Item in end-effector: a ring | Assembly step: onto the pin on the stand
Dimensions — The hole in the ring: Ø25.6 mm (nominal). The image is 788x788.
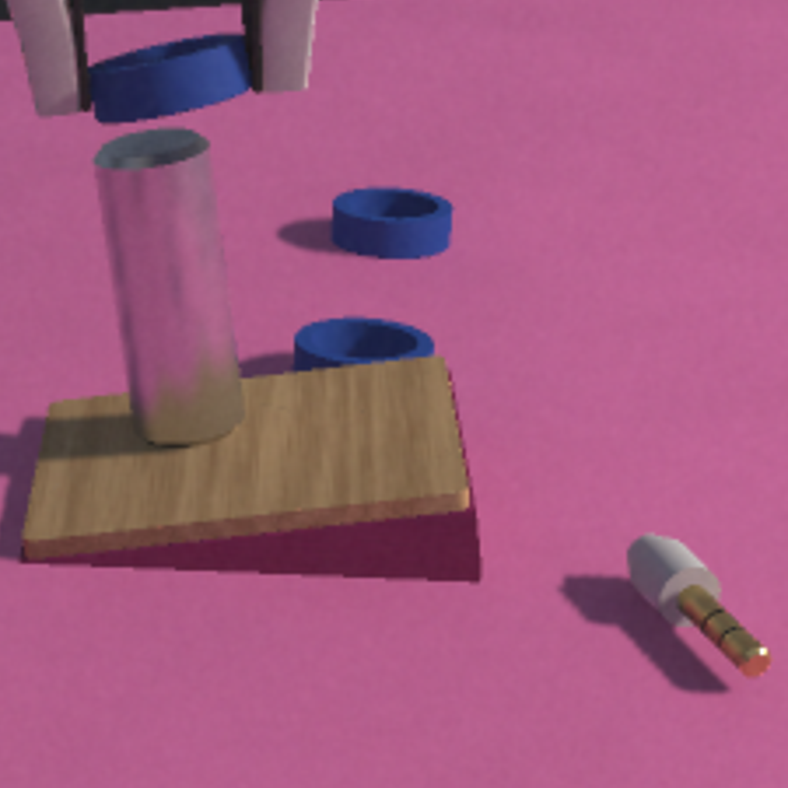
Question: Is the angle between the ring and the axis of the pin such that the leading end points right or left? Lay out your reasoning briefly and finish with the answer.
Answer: Leading end at (174, 103)
10 mm back along its center line: (164, 55)
If it were straight, that would be at (167, 56)
The difference has a component of 3.4 px left
At about 4.85 px/mm, that's 3.4 / 4.85 = 0.7 mm
Its back end leans asin(0.7 / 10) = 4° that way, so its leading end points right
=> right
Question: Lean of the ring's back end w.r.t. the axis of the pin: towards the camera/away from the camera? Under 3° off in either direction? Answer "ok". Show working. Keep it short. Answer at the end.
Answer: If it were straight, the ring would be seen about 76° from end-on
It's seen about 83° from end-on
Its back end leans 83 - 76 = 7° away from the camera, so its leading end points towards the camera
=> away
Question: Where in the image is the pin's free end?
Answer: (149, 142)
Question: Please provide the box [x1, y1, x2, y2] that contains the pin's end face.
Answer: [101, 128, 198, 157]
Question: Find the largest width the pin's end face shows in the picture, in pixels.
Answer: 99 px
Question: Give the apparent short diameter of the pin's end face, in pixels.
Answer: 26 px
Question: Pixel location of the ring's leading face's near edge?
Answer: (175, 114)
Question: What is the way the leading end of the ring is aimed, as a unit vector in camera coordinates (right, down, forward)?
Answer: [0.22, 0.92, 0.34]
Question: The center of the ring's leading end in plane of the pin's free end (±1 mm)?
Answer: no
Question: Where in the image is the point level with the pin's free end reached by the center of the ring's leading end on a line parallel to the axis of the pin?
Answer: (178, 136)
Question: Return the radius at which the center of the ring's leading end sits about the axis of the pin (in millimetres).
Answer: 6.3 mm
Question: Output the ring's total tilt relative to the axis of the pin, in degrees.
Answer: 8°
